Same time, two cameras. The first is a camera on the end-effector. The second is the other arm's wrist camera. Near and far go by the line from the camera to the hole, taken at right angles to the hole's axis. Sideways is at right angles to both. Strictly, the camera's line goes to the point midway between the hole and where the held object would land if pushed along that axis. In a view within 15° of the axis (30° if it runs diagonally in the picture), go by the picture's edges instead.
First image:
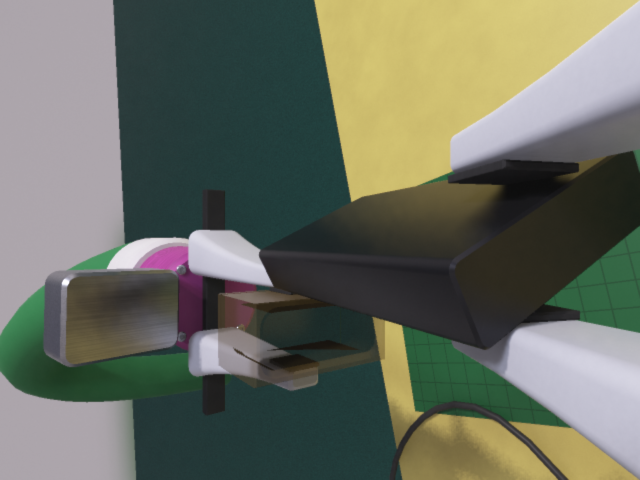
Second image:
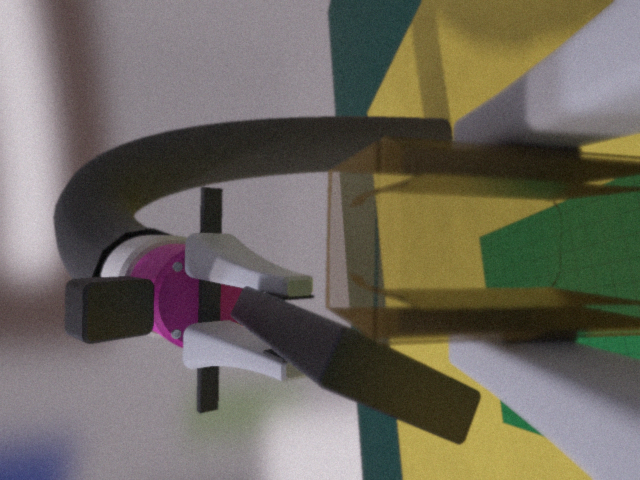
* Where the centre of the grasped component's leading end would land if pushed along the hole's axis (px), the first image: (311, 240)

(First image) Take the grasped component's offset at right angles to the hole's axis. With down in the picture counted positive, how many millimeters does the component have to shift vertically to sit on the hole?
30.0 mm

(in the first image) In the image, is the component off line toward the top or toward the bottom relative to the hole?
Toward the top
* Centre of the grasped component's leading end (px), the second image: (408, 390)
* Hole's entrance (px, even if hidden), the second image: (455, 242)

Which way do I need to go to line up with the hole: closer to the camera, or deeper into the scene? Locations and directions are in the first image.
Deeper into the scene.

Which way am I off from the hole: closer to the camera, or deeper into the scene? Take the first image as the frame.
Closer to the camera.
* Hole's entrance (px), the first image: (327, 334)

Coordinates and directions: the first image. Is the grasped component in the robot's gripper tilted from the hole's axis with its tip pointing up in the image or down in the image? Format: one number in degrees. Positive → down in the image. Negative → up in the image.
-1.7
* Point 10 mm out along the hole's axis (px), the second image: (431, 241)
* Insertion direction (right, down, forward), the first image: [-0.58, 0.00, 0.82]
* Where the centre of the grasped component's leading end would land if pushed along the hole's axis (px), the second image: (422, 401)
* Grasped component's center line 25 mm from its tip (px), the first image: (362, 239)

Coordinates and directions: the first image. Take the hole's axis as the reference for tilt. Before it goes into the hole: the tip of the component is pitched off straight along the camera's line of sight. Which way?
Away from the lens

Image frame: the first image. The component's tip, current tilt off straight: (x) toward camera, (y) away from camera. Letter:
y

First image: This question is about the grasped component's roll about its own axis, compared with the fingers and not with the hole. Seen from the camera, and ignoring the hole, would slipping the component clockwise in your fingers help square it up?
Yes

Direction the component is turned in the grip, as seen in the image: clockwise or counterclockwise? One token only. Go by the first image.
counterclockwise

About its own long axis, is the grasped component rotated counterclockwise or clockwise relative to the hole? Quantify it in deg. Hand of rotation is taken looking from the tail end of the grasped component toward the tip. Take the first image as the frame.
26.4° counterclockwise

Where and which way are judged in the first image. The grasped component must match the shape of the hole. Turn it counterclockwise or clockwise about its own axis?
Clockwise
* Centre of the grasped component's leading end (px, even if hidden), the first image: (322, 240)
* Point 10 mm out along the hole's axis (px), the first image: (346, 340)
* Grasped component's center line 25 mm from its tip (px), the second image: (353, 359)
